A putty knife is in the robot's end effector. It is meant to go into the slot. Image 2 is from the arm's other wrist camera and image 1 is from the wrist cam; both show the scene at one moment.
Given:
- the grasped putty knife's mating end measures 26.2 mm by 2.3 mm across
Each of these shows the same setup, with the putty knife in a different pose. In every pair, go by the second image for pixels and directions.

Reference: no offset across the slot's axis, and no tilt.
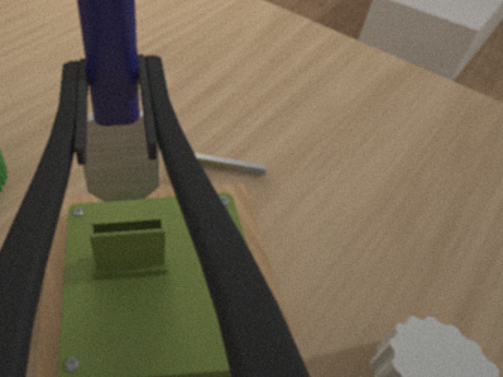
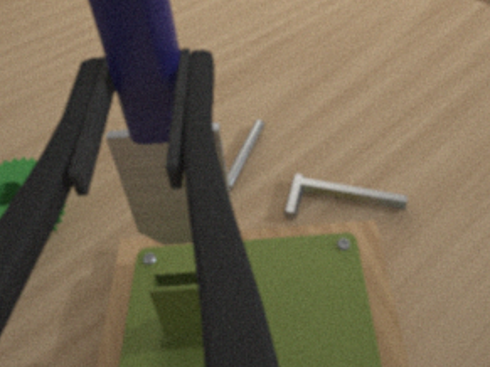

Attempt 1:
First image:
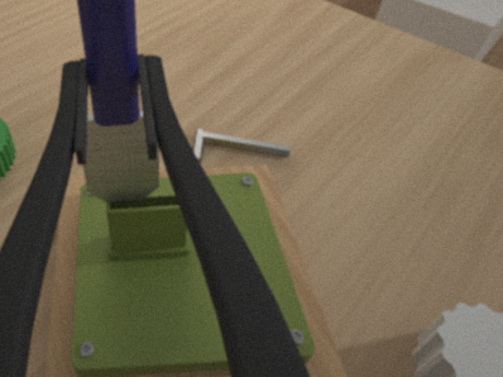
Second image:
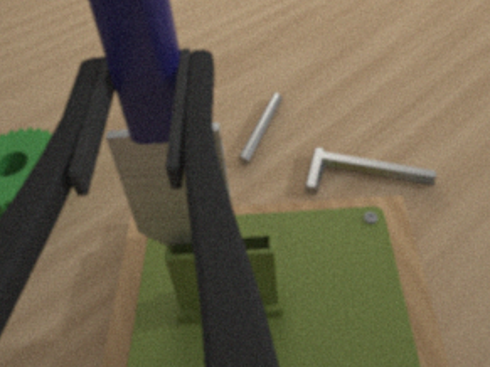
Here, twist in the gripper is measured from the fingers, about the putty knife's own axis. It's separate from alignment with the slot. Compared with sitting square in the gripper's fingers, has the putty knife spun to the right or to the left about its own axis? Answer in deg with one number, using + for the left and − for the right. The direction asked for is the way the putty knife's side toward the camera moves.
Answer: 0
